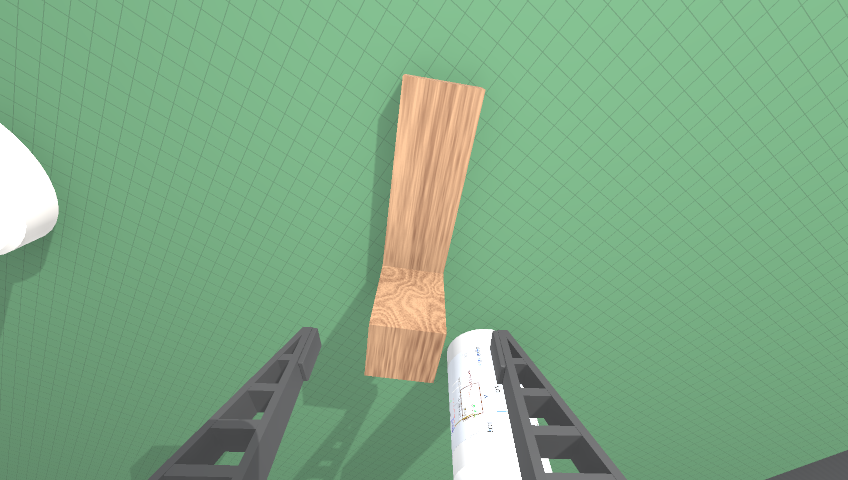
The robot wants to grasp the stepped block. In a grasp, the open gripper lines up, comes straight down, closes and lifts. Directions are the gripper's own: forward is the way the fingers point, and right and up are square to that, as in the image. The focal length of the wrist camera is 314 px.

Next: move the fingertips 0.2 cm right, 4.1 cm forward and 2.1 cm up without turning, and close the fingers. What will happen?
The fingers miss it, and close on air.

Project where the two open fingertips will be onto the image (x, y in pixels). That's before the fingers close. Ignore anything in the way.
(340, 248) and (486, 250)

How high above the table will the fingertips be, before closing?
2.4 cm

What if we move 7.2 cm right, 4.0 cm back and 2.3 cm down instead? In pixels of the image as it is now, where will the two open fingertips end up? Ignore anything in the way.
(492, 467) and (701, 472)

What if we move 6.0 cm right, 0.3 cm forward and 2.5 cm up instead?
(457, 290) and (645, 292)

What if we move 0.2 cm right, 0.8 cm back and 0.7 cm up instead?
(315, 339) and (499, 342)

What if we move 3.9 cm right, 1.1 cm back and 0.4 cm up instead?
(406, 351) and (593, 354)
